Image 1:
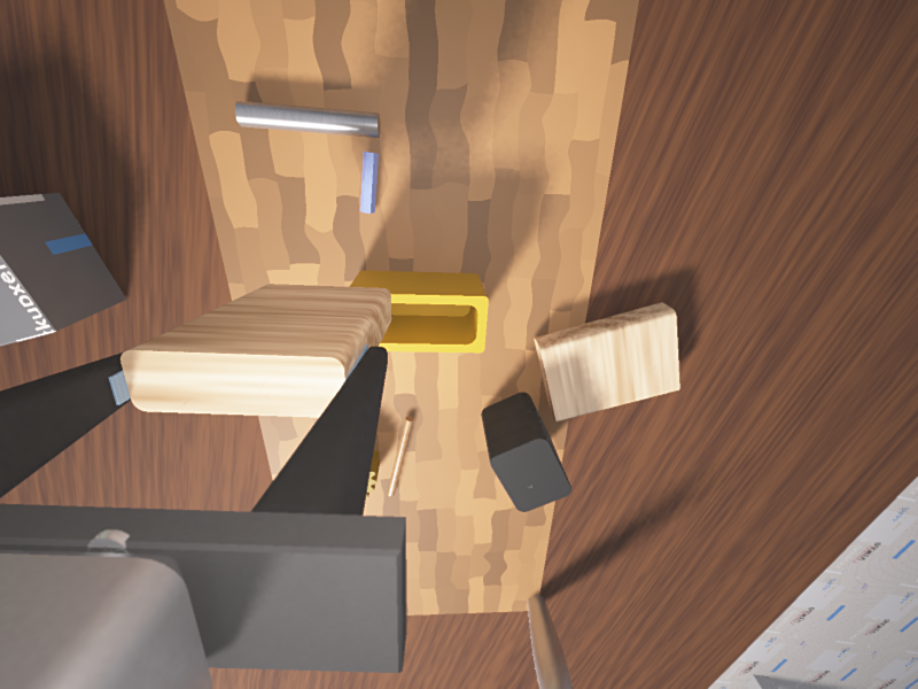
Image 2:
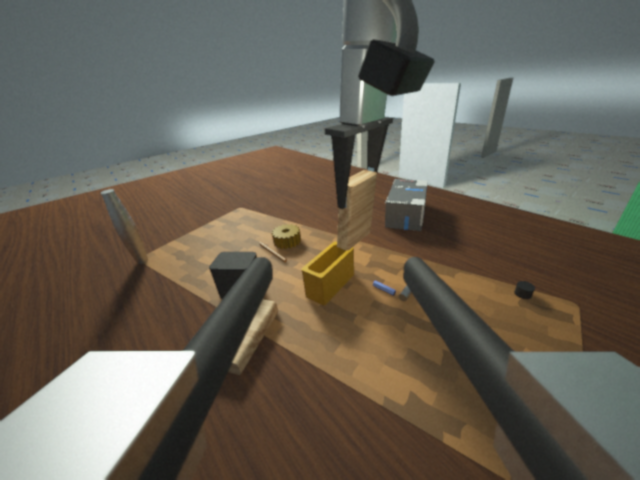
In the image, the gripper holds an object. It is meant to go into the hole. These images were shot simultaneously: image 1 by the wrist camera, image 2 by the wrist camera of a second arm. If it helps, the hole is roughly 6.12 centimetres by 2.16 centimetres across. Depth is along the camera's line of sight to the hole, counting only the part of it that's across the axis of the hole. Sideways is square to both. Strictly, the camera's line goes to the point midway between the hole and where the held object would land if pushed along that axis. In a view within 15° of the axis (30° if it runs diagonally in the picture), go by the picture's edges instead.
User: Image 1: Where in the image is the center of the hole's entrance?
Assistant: (416, 324)
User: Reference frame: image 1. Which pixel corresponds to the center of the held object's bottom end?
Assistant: (328, 305)
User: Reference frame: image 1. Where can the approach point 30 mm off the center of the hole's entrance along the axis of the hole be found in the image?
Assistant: (413, 350)
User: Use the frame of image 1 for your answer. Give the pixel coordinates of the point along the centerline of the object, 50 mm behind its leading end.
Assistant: (283, 344)
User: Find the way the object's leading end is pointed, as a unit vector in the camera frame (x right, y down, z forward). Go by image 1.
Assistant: [0.00, -0.34, 0.94]
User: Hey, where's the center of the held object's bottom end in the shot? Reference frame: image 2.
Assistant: (354, 238)
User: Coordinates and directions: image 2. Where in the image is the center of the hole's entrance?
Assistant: (328, 257)
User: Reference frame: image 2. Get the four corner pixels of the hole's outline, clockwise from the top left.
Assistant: (305, 268), (335, 243), (349, 248), (320, 274)
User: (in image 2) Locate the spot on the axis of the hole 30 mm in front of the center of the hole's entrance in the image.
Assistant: (326, 236)
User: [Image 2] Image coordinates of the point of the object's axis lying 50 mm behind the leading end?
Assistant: (357, 202)
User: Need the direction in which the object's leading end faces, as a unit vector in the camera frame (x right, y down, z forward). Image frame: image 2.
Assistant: [-0.02, 0.85, 0.52]
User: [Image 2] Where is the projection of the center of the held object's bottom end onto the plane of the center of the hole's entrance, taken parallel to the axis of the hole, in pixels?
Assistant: (354, 245)
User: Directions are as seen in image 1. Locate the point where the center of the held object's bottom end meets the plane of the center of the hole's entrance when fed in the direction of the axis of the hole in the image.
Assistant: (333, 298)
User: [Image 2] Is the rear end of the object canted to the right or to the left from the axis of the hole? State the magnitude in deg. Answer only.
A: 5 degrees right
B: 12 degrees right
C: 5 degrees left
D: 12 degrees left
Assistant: A
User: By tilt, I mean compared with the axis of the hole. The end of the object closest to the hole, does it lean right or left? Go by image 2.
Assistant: It leans left.
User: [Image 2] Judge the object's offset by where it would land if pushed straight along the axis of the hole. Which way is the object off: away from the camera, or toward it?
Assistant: away
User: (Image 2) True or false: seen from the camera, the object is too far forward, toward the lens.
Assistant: False
